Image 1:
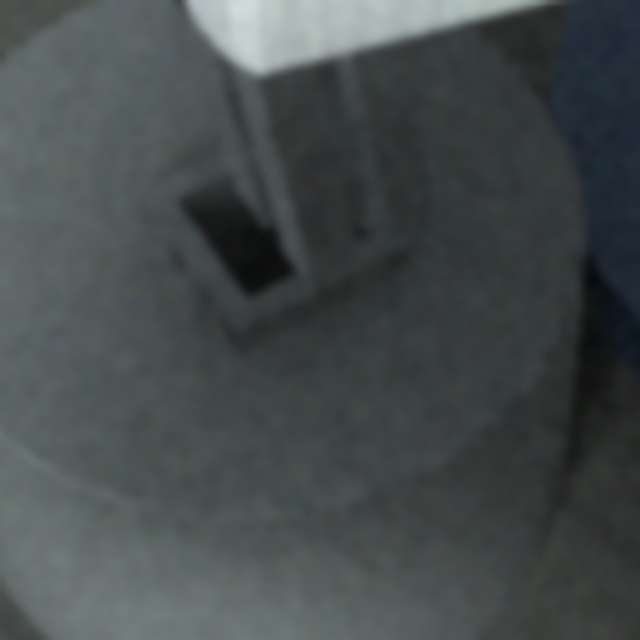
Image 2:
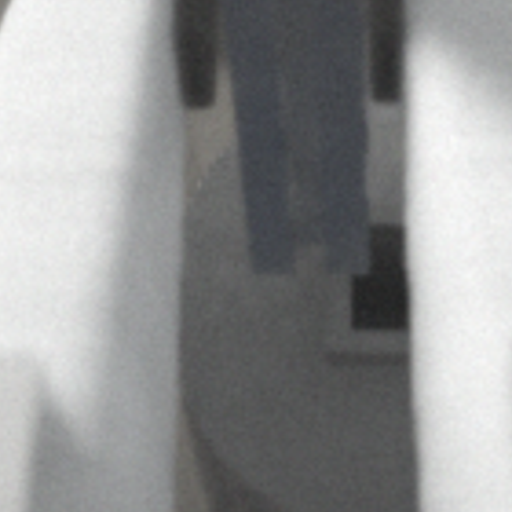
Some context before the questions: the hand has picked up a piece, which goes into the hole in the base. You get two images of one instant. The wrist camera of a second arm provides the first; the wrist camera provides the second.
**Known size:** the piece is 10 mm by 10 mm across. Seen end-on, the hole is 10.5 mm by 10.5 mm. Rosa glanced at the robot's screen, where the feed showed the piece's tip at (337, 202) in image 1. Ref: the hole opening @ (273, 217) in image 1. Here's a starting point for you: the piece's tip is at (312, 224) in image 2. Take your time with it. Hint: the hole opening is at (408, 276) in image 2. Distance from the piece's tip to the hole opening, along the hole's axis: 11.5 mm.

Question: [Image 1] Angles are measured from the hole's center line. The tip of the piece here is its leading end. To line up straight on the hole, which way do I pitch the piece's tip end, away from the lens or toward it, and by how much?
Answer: Toward the lens, 4.9°

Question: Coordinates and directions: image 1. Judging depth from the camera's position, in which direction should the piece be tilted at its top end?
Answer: Away from the camera's position

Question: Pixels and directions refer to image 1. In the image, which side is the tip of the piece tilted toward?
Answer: Right

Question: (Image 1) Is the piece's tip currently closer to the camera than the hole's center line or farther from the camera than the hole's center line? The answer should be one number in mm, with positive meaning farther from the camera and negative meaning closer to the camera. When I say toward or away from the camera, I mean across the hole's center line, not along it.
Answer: -7.4

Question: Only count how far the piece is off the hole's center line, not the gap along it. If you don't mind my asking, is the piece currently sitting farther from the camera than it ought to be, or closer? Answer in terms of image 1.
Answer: closer

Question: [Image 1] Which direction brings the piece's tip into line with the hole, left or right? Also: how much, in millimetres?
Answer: Left, 4.6 mm

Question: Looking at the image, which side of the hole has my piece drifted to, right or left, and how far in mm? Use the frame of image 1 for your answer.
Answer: Right, 4.6 mm
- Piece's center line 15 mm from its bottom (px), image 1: (307, 80)
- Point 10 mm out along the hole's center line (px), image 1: (266, 132)
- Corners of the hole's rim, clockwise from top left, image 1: (174, 199), (297, 137), (372, 235), (247, 299)
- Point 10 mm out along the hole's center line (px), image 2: (411, 227)
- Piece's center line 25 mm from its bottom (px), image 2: (301, 37)
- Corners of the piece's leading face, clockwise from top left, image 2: (258, 177), (370, 175), (370, 273), (251, 275)
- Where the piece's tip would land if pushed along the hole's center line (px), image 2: (314, 280)
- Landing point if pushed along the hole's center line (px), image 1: (341, 296)
